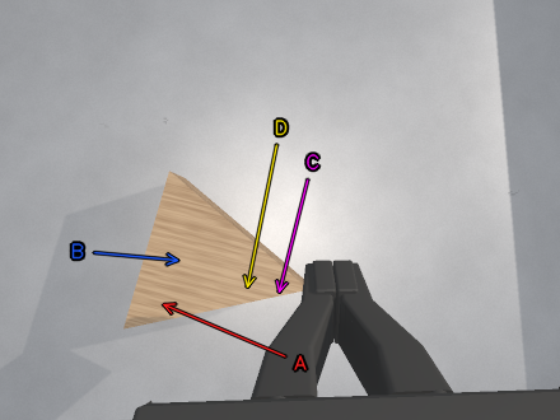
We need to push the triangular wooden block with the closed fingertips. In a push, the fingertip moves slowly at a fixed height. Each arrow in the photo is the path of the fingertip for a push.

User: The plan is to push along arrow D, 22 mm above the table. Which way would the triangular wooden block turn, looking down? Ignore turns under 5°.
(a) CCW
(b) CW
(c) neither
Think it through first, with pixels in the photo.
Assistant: The push goes from (276, 144) to (247, 286).
In the photo, it goes mostly down.
The center of mass is at (207, 259).
The push's line passes right of the center of mass.
Pushing down, right of the center of mass, turns it clockwise.
Answer: b
